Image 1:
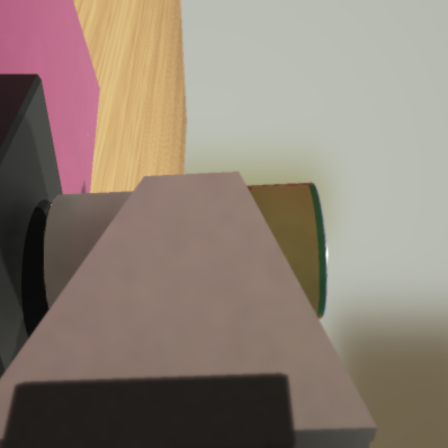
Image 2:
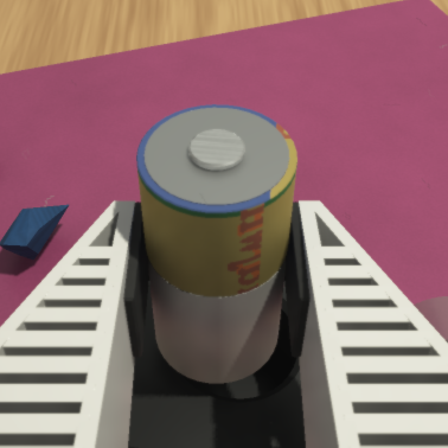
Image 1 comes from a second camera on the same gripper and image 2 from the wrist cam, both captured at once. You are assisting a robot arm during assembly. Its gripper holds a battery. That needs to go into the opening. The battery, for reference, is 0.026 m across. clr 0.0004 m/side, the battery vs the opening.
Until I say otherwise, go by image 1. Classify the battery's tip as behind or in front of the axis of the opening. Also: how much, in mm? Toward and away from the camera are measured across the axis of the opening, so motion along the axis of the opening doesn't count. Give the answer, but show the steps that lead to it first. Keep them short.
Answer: Image 1: tip at (60, 260), opening at (44, 273)
Image 2: tip at (216, 328), opening at (237, 337)
Let g be the gap along the axis, d the offset away from image 1's camera, and s the offset downward in image 1
s ≈ -2.5 mm
In image 1 it looks 3.1 mm out along the axis: 0.96 g + 0.27 d = 3.1
In image 2 it looks -4.5 mm across the axis (right is positive): 0.7 d + 0.72 s = -4.5
Solving: g = 4.3 mm, d = -3.9 mm
So: 3.9 mm in front
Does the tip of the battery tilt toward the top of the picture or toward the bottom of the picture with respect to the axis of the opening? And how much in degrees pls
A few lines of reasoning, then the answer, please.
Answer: Tip at (60, 260)
50 mm back along its center line: (317, 249)
If it were straight, that would be at (317, 261)
The difference has a component of 11.3 px toward the top of the picture
At about 5.23 px/mm, that's 11.3 / 5.23 = 2.2 mm
Its tail end leans asin(2.2 / 50) = 3° that way, so its tip points toward the bottom of the picture
So: 3° down
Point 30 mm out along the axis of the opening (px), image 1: (192, 273)
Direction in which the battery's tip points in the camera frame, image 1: [-1.00, 0.05, 0.04]
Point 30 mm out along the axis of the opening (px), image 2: (247, 250)
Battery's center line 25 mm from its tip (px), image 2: (216, 252)
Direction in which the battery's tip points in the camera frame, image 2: [0.00, 0.73, 0.68]
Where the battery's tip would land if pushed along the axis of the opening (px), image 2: (216, 339)
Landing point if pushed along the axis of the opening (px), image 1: (39, 260)
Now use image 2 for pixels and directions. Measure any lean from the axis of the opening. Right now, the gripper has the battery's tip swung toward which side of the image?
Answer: Right
